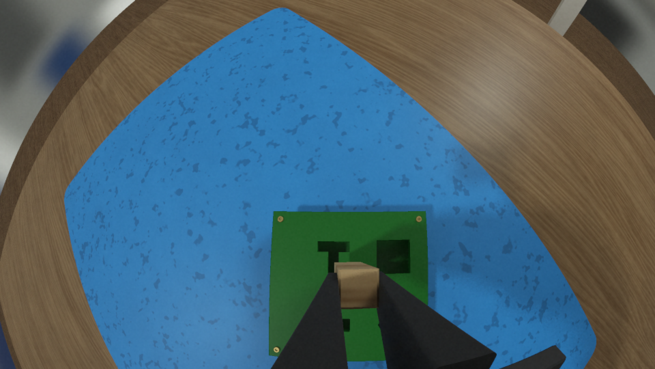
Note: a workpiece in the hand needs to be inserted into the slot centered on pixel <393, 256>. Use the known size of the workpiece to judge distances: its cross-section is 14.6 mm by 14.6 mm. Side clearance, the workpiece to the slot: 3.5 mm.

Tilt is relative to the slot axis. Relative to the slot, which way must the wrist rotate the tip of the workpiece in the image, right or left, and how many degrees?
Right, 4 degrees
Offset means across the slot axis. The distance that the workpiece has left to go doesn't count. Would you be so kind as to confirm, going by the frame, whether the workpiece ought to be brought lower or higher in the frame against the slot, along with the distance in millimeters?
Higher, 9.6 mm
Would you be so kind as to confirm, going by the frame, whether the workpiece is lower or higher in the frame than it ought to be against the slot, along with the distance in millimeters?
Lower, 9.6 mm
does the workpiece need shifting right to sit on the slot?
yes
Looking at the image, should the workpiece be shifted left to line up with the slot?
No
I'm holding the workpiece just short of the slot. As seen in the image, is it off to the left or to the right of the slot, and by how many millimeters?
To the left, 29.3 mm
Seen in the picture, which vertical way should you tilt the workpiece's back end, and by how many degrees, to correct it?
Up, 3°
